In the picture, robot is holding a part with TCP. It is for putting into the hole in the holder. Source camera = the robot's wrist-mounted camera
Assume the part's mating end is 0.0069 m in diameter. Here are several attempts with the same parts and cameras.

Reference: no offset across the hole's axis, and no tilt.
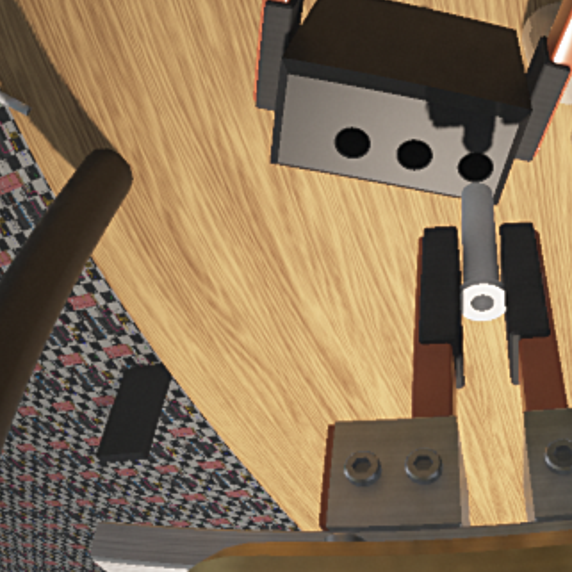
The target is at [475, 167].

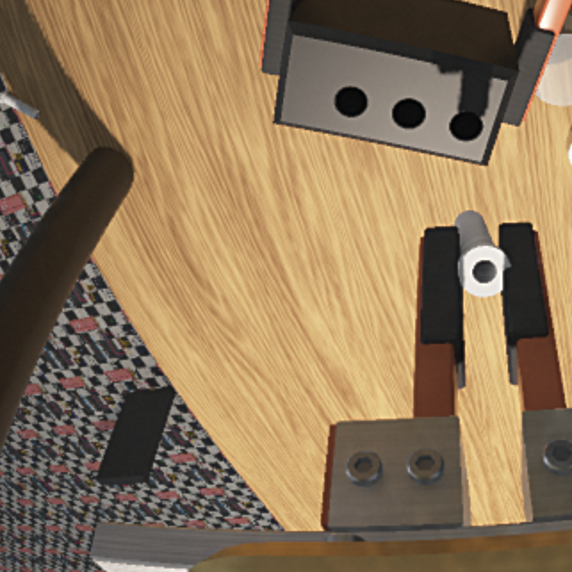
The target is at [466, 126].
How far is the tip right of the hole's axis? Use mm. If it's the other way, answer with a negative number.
0.2
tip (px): [469, 225]
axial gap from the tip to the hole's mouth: 25.3 mm
